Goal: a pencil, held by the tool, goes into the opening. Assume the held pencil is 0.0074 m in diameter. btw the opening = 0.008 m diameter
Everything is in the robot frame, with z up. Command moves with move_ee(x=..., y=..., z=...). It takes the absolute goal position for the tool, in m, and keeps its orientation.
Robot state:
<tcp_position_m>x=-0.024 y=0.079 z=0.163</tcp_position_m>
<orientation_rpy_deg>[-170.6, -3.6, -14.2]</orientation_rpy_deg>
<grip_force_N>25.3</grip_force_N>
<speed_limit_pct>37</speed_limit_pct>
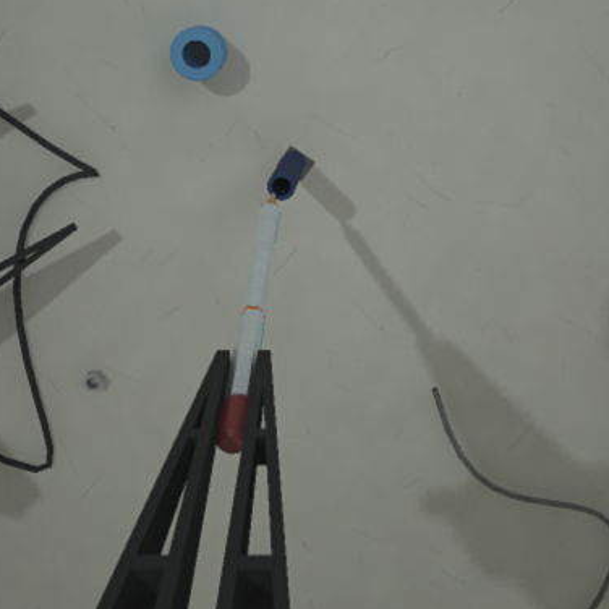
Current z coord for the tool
0.163 m
